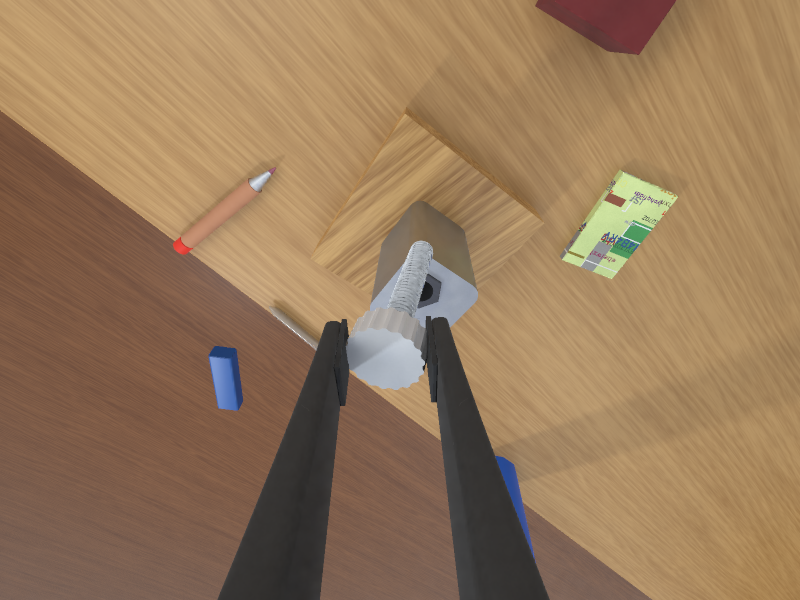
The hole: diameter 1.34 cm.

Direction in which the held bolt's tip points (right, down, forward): [0.20, -0.57, 0.79]
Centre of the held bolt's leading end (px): (422, 250)
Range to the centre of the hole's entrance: 21.5 cm
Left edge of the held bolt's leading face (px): (410, 249)
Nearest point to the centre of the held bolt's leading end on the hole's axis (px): (421, 292)
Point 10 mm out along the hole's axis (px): (421, 301)
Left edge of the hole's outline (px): (408, 291)
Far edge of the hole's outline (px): (421, 301)
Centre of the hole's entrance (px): (421, 291)
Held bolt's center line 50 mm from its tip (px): (402, 307)
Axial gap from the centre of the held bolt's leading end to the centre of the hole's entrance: 1.0 mm
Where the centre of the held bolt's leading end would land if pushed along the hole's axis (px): (422, 249)
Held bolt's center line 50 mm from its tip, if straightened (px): (422, 307)
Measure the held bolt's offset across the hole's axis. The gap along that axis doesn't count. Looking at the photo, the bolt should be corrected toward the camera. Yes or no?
No
